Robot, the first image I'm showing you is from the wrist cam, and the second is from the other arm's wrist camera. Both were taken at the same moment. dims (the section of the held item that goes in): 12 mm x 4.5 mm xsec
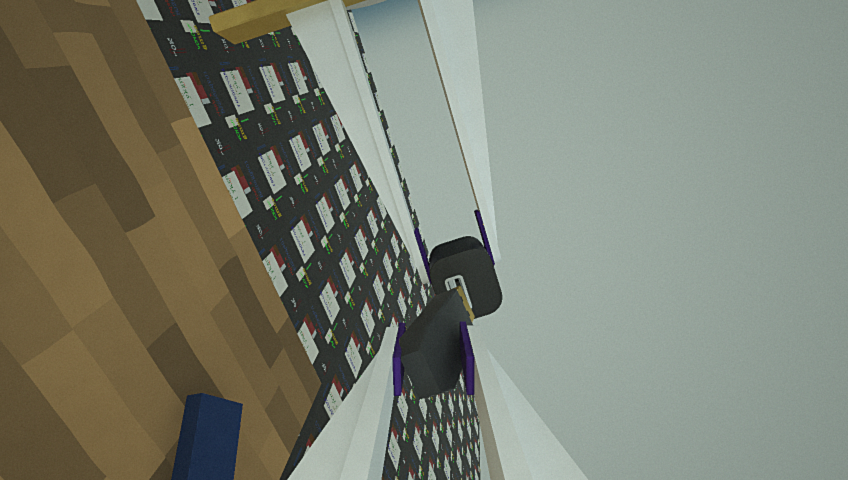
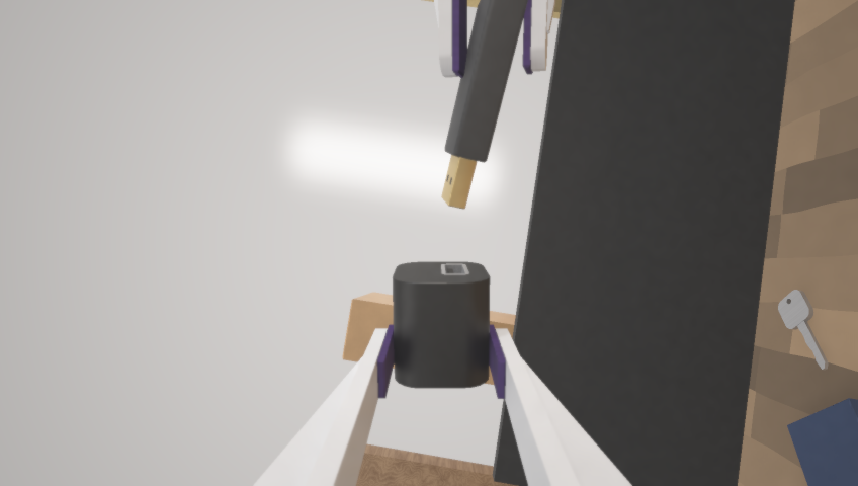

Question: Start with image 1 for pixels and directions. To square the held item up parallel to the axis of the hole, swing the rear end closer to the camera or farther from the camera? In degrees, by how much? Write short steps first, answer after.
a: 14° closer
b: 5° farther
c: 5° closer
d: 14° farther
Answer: Leading end at (461, 303)
50 mm back along its center line: (424, 367)
If it were straight, that would be at (479, 376)
The difference has a component of 17.0 px closer to the camera
At about 4.04 px/mm, that's 17.0 / 4.04 = 4.2 mm
Its rear end leans asin(4.2 / 50) = 5° that way, so its leading end points farther from the camera
Final answer: b
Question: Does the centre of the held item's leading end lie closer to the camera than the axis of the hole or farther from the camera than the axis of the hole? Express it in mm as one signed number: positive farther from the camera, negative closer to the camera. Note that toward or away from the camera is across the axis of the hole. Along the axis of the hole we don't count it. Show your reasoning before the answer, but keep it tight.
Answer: Image 1: leading end at (461, 303), hole at (458, 294)
Image 2: leading end at (452, 203), hole at (454, 269)
Let g be the gap along the axis, d the offset away from image 1's camera, and s the offset to the right in image 1
s ≈ 0.4 mm
In image 1 it looks 3.2 mm out along the axis: 0.32 g + 0.95 d = 3.2
In image 2 it looks 16.8 mm out along the axis: 0.98 g + 0.2 d + 0.01 s = 16.8
Solving: g = 17.7 mm, d = -2.6 mm
Final answer: -2.6
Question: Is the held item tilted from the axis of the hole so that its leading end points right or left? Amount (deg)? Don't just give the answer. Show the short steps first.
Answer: Leading end at (461, 303)
50 mm back along its center line: (424, 367)
If it were straight, that would be at (479, 376)
The difference has a component of 52.1 px left
At about 4.35 px/mm, that's 52.1 / 4.35 = 12.0 mm
Its rear end leans asin(12.0 / 50) = 14° that way, so its leading end points right
Final answer: Right, 14°
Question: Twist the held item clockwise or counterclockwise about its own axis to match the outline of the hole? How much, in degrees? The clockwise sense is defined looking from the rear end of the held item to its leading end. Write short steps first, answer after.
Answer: Across its leading end, its midline runs from (454, 287) to (469, 319)
Matched to the hole, that would run from (456, 286) to (467, 320)
So it's rolled about 8° counterclockwise
Final answer: Clockwise, 8°
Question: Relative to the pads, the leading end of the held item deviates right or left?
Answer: Right
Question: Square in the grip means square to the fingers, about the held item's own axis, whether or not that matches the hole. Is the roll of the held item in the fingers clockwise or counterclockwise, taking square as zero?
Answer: Counterclockwise
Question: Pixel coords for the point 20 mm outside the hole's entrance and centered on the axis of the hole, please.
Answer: (462, 313)
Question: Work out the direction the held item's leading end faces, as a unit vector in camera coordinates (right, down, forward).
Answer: [0.26, -0.16, 0.95]
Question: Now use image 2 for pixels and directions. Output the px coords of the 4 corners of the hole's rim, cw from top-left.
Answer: (444, 264), (462, 264), (465, 274), (445, 274)
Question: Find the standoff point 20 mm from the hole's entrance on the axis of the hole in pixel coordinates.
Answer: (454, 193)
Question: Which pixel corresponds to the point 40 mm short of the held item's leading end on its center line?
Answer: (492, 38)
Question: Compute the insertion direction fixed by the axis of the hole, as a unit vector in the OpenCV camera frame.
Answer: [0.01, 0.99, 0.14]
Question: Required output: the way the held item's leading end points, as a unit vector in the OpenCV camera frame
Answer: [-0.22, 0.95, 0.24]
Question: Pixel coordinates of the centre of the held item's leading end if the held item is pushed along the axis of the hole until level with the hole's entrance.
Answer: (452, 271)
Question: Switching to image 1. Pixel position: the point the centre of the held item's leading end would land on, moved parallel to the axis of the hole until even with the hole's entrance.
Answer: (458, 288)
